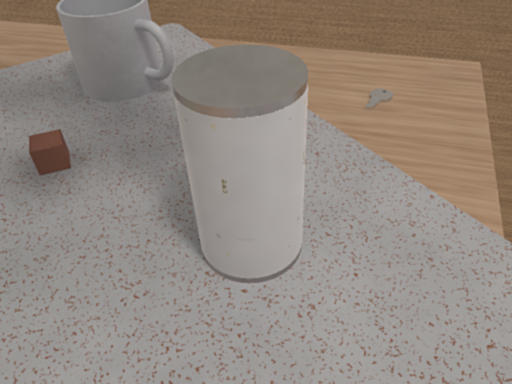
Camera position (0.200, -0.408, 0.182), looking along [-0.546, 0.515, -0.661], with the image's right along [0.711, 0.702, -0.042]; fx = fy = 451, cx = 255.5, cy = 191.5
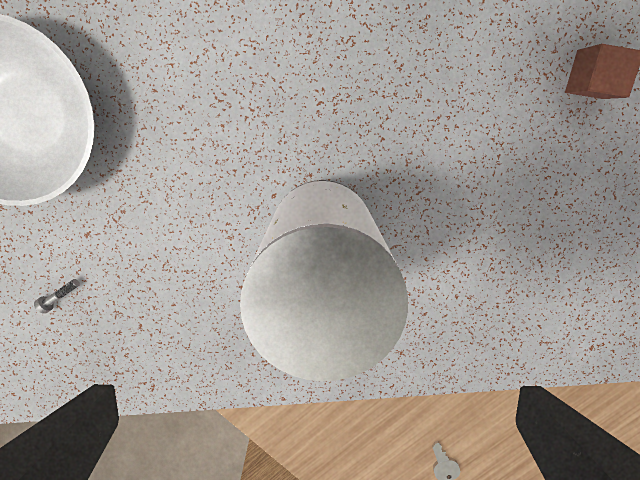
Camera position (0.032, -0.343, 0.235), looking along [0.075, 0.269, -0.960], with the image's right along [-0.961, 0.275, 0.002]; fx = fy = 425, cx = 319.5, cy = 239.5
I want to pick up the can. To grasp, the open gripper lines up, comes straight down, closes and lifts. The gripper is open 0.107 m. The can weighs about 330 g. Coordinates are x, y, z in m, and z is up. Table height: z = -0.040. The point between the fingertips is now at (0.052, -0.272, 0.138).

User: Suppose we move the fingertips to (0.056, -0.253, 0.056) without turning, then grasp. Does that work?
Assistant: Yes.

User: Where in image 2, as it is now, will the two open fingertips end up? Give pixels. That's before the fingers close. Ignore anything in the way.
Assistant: (207, 324) and (437, 325)

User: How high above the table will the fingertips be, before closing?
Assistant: 0.096 m

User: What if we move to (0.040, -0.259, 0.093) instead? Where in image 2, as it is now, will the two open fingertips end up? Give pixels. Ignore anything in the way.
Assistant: (216, 346) and (502, 347)

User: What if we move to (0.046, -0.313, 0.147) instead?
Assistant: (47, 271) and (536, 273)

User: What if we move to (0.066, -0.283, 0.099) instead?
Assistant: (118, 315) and (424, 316)

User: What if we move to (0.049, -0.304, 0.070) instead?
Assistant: (171, 225) and (438, 226)

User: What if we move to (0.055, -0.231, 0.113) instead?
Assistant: (188, 455) and (494, 456)

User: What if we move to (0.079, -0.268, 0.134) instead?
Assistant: (41, 427) and (418, 428)
